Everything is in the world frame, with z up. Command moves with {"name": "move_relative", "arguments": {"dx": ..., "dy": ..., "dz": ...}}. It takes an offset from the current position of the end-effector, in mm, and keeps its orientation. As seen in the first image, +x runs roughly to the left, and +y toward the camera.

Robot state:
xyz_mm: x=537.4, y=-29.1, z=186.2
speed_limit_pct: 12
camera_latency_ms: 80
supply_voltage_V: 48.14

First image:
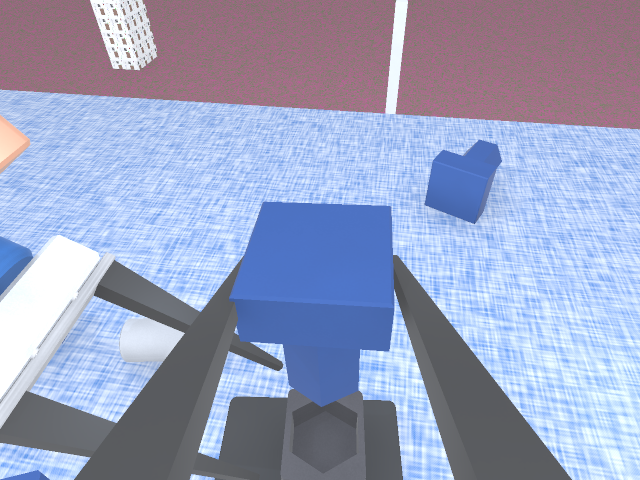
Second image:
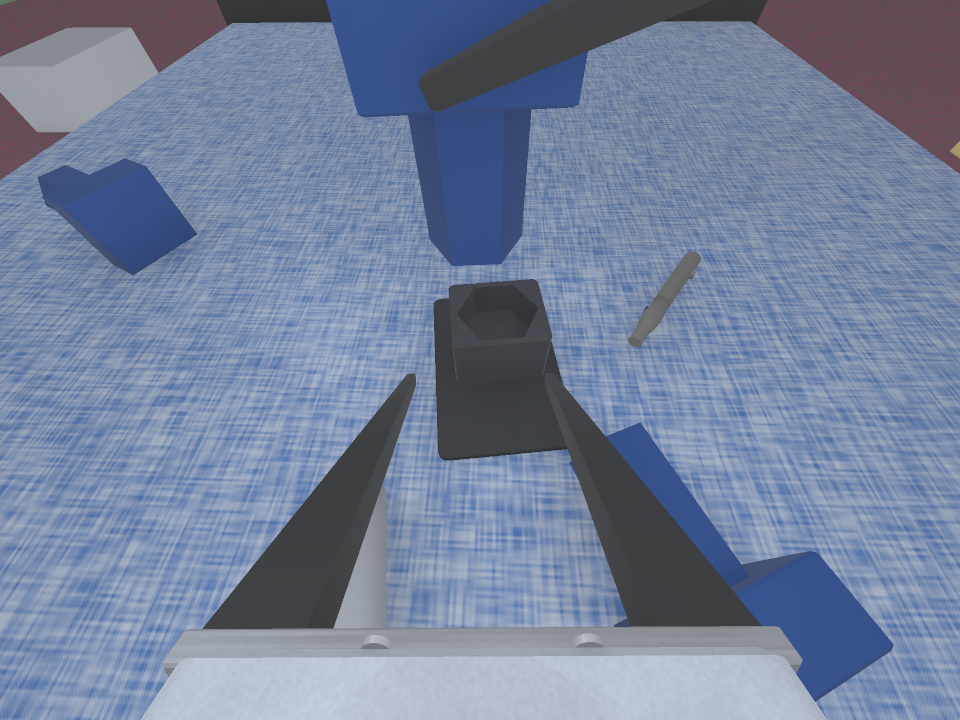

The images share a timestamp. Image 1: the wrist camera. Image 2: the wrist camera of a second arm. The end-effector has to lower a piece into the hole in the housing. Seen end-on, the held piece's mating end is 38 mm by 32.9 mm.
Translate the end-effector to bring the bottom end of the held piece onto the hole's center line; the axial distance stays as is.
{"name": "move_relative", "arguments": {"dx": -0.2, "dy": 10.5, "dz": 0.0}}
